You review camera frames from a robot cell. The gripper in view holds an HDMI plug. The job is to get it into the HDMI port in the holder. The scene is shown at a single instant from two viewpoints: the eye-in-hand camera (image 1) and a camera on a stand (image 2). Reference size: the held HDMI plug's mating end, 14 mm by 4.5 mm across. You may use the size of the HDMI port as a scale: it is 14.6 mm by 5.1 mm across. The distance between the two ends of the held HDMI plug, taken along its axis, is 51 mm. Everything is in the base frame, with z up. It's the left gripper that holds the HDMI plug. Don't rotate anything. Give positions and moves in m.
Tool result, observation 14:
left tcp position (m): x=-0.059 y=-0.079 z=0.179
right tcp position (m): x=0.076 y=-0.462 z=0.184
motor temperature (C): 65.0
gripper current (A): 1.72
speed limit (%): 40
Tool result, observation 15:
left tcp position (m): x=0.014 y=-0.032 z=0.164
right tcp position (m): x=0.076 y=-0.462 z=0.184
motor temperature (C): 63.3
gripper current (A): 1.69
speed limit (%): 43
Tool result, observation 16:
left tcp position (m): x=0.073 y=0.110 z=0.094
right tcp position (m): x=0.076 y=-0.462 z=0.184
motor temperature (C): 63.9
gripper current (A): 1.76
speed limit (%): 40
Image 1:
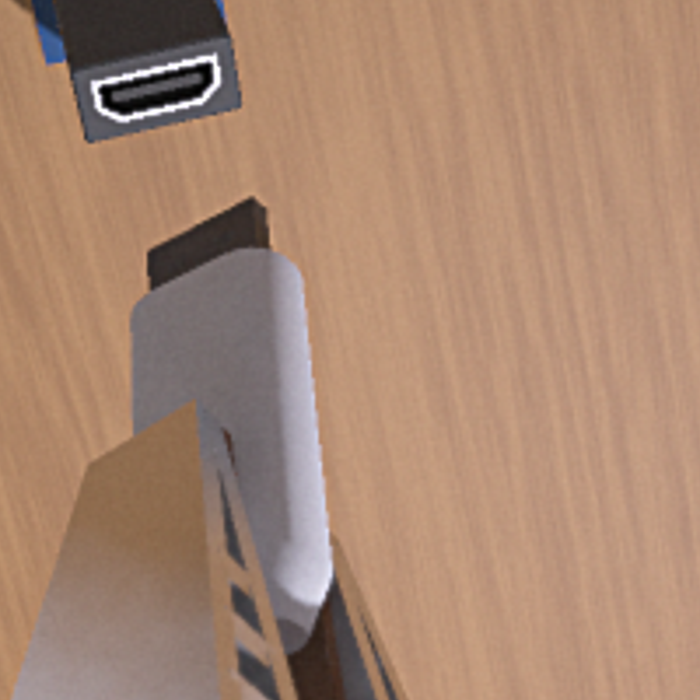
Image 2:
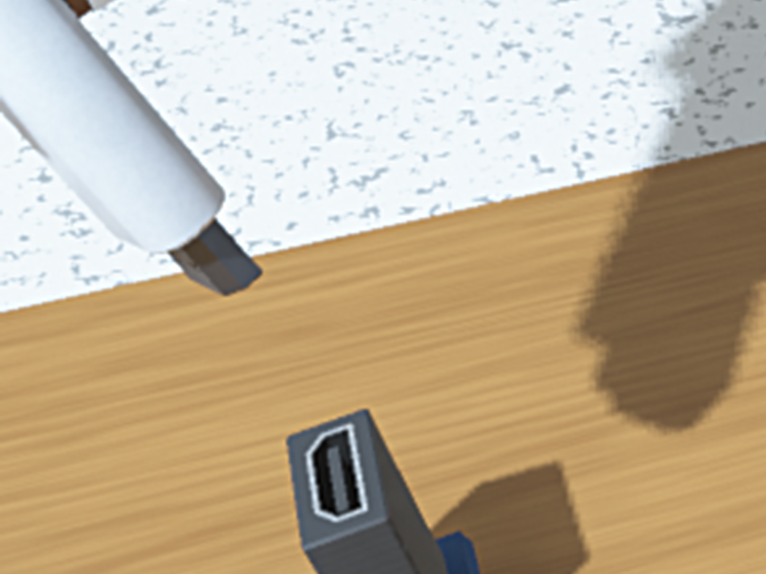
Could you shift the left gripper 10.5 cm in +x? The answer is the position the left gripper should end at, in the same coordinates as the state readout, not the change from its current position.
x=0.178 y=0.110 z=0.094
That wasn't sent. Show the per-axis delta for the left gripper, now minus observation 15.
x=0.059 y=0.142 z=-0.070
